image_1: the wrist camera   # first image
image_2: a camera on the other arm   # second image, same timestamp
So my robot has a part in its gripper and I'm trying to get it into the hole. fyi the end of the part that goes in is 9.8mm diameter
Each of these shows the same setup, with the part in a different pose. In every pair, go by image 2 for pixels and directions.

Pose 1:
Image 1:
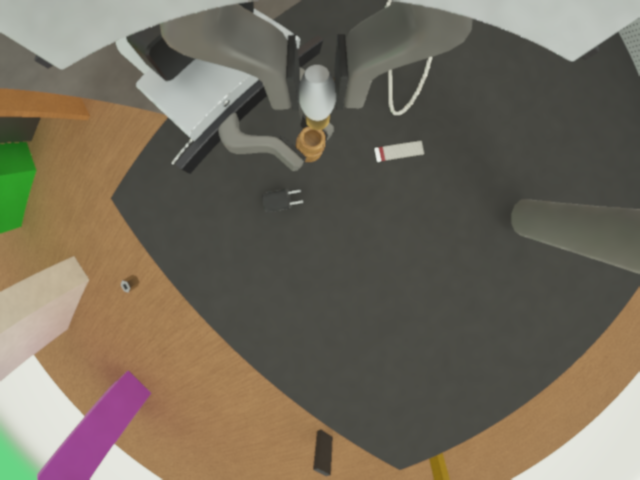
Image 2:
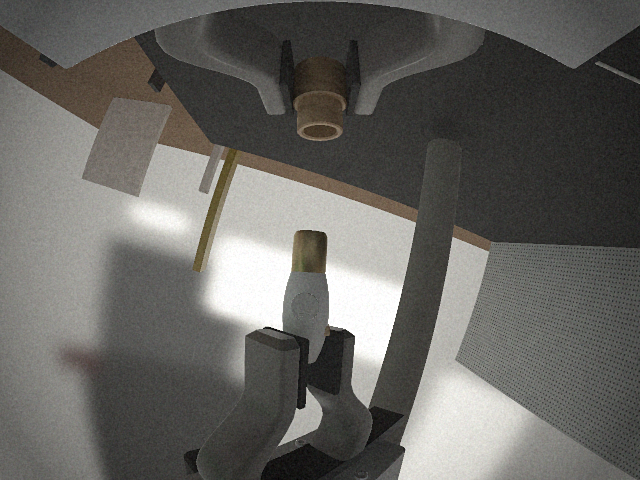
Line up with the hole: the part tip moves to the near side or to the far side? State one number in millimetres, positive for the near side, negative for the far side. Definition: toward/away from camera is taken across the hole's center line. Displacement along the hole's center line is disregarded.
1.0

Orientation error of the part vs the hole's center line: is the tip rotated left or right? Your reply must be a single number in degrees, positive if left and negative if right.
-3.7

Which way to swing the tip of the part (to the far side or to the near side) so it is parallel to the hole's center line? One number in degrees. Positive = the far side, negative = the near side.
-7.0
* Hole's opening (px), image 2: (320, 132)
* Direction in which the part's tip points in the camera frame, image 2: [0.06, -0.99, 0.14]

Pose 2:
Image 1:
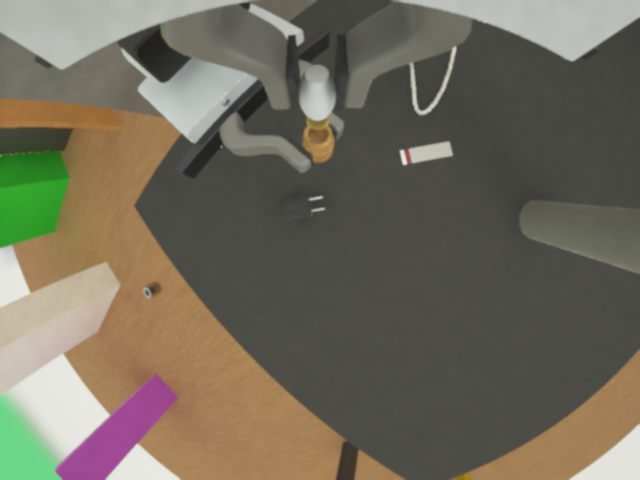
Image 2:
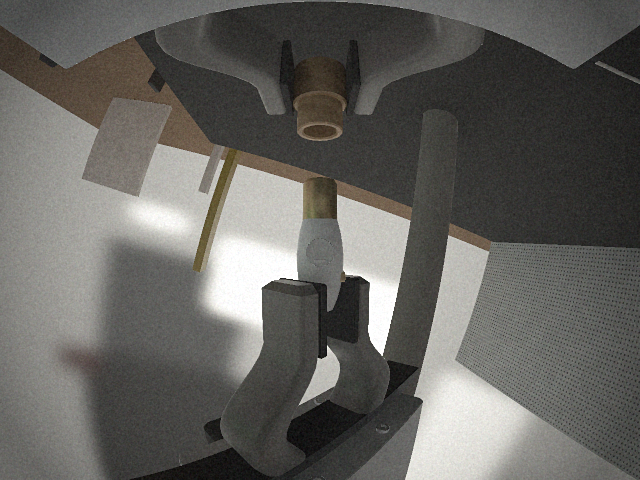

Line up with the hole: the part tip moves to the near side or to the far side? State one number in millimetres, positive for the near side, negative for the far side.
0.0

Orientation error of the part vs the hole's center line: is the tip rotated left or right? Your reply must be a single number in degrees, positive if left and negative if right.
0.0

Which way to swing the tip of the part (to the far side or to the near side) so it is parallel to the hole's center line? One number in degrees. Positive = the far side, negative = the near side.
0.0
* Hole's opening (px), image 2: (320, 132)
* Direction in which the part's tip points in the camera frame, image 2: [0.00, -1.00, 0.02]
